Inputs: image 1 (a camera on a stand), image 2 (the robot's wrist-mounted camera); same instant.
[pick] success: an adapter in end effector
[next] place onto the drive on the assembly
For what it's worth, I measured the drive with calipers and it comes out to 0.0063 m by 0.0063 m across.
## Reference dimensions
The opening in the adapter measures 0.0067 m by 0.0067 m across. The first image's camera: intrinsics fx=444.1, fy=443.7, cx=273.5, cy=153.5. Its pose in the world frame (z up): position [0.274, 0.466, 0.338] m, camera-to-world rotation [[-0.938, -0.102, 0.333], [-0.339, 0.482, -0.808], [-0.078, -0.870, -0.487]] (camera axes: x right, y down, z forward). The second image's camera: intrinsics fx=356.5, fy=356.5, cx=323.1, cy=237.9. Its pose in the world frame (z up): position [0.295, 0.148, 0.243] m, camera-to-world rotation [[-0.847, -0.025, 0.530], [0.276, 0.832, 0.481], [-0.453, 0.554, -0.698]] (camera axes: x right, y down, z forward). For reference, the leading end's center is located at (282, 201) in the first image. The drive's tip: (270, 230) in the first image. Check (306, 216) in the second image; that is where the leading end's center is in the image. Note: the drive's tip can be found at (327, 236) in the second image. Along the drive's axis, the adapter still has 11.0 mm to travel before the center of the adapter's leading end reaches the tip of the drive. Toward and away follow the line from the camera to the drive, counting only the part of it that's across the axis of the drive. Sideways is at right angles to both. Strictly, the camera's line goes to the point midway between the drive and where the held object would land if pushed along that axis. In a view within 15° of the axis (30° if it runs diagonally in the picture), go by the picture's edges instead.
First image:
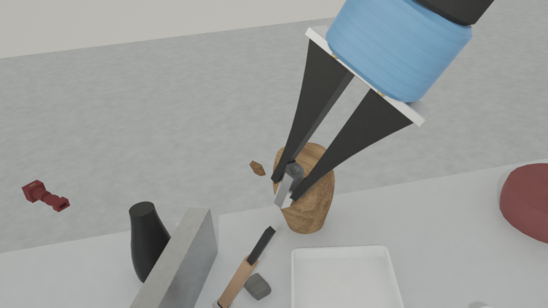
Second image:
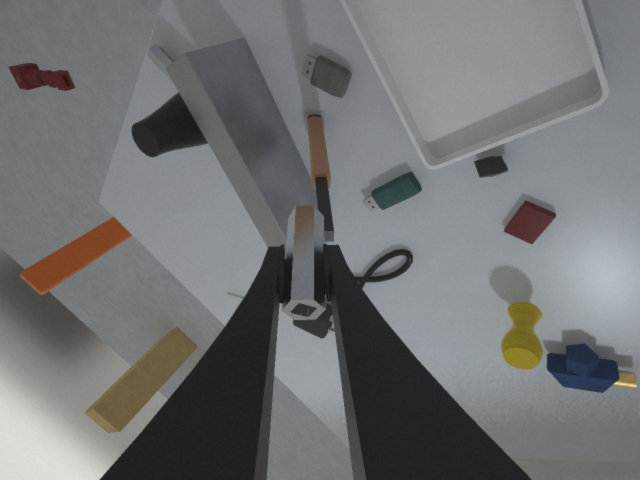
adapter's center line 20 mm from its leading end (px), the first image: (287, 187)
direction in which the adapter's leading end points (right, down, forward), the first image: [-0.19, 0.57, 0.80]
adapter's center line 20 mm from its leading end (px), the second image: (305, 255)
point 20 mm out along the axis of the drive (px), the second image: (330, 266)
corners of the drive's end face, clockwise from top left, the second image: (320, 231), (334, 230), (333, 241), (320, 241)
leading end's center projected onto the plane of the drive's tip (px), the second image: (305, 201)
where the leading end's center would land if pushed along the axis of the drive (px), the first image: (277, 208)
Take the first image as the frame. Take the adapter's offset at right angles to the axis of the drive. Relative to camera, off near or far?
Far
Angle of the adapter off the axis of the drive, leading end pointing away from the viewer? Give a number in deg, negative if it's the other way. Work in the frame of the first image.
9
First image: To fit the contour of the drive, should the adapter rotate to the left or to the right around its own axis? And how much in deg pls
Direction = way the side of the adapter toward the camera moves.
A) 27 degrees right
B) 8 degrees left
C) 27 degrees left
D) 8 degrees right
A
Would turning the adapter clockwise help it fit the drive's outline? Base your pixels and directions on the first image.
No.
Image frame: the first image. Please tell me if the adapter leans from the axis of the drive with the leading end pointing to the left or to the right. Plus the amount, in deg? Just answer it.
5 degrees right
